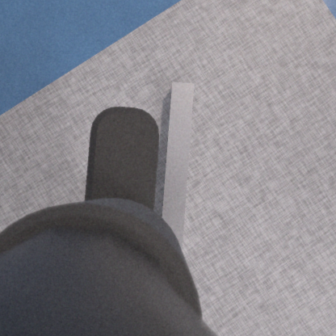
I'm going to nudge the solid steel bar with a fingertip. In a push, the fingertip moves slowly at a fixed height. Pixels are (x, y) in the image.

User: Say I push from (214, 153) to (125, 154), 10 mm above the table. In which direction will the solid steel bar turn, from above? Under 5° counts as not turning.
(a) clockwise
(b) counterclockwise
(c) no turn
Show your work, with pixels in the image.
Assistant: In the image, it goes mostly left.
The center of mass is at (175, 178).
The push's line passes above the center of mass.
Pushing left, above the center of mass, turns it counterclockwise.
Answer: b
